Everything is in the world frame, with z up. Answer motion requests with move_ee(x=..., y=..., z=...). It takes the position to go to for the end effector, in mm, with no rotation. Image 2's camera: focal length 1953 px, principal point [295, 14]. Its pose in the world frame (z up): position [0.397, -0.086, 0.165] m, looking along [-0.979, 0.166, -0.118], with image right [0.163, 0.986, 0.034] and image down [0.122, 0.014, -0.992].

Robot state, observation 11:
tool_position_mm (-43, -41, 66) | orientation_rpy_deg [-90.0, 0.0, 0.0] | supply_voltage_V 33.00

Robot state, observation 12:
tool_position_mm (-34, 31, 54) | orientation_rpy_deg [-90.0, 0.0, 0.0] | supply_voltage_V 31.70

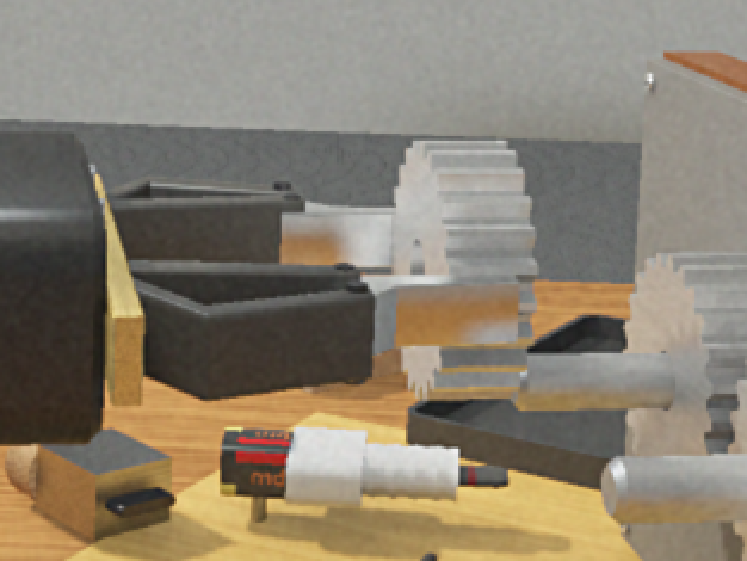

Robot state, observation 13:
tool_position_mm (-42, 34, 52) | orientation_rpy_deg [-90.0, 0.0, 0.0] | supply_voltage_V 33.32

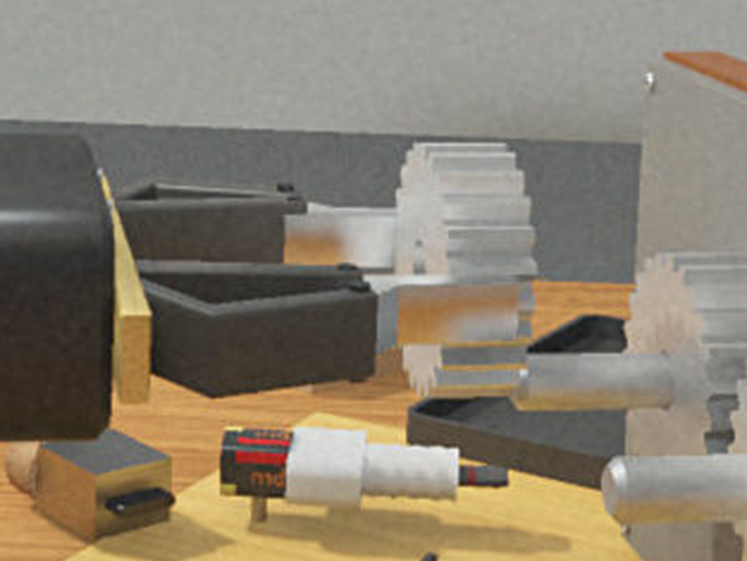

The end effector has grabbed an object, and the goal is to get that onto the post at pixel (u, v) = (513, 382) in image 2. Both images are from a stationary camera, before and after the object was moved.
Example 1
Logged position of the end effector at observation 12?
(-34, 31, 54)
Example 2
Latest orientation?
[-90.0, 0.0, 0.0]
